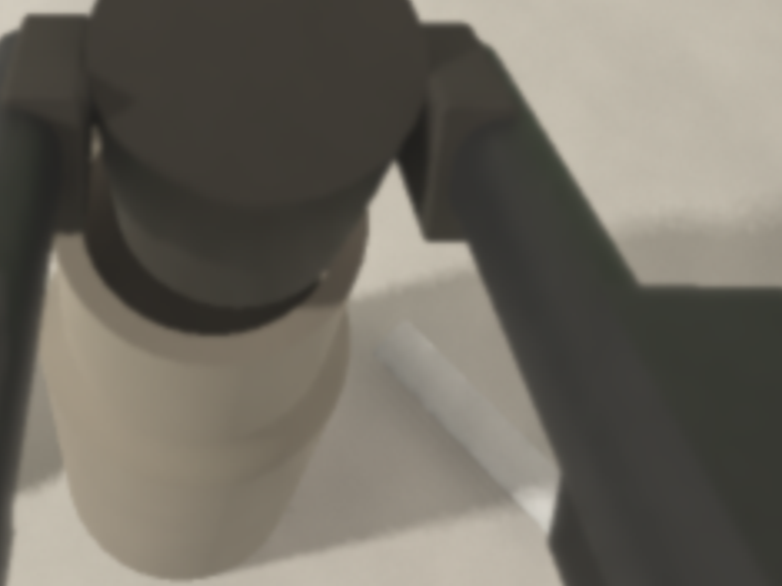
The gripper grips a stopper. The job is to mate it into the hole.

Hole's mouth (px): [210, 209]
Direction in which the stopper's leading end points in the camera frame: [-0.02, 0.53, 0.85]
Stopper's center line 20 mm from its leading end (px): [247, 108]
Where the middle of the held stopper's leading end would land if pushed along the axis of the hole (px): [231, 212]
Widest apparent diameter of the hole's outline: 261 px
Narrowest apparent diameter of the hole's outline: 238 px
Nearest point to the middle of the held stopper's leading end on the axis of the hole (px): [212, 190]
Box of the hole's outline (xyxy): [79, 96, 340, 335]
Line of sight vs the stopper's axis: 26°
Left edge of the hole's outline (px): [81, 190]
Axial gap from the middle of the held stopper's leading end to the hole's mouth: 5.4 mm
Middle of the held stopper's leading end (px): [234, 193]
